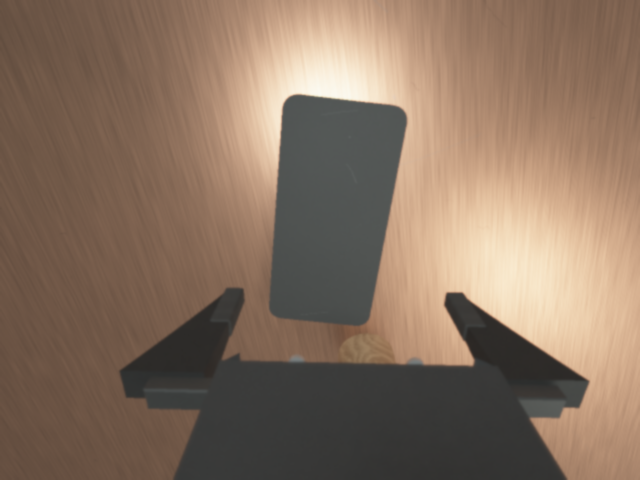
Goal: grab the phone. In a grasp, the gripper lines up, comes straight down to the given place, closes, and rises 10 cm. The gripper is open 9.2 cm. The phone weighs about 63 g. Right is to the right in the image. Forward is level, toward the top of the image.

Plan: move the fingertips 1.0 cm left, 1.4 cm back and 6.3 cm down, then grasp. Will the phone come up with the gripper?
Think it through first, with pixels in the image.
Open fingertips: [251, 262] and [395, 265]
Their height above the table: 0.4 cm
Way in: clear.
The fingers overlap it by 0.4 cm from their tips.
Width at the pads: 6.7 cm
Once gripped, the pads press on it about 5° from head-on.
Weight: about 63 g
Center of mass: [330, 222], 2.8 cm horizontally from the middle of where it's gripped
The pads can hold that.
Answer: Yes.

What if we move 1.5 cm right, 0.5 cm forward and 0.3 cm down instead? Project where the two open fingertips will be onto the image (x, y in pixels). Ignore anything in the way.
[277, 282] and [477, 286]

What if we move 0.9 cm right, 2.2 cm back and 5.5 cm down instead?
[280, 279] and [428, 282]

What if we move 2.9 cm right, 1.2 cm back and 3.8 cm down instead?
[310, 278] and [472, 281]

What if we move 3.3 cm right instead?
[315, 295] and [515, 299]
